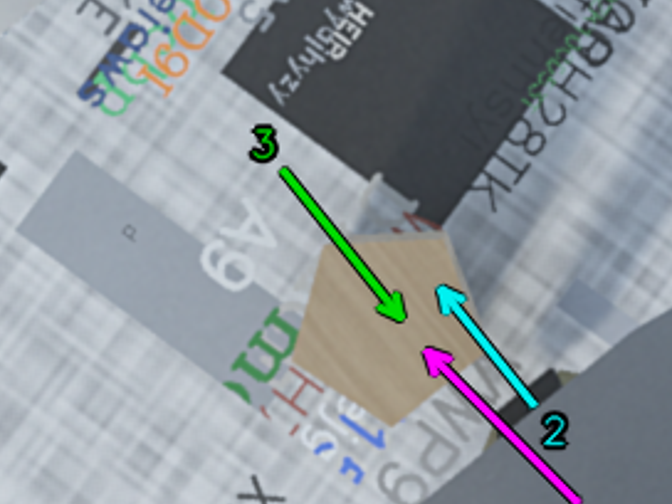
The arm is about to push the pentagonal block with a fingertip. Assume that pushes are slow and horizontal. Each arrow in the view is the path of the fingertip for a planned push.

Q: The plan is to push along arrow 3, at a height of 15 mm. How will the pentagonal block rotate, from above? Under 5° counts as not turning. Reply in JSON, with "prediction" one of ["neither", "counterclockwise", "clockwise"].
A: {"prediction": "neither"}
